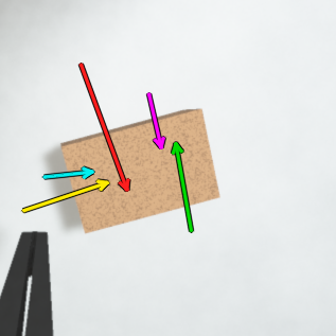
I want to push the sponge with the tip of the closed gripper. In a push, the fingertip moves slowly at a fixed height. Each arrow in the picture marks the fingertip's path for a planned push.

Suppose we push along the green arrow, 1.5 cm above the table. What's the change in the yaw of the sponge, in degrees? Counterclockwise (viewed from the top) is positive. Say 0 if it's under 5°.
36
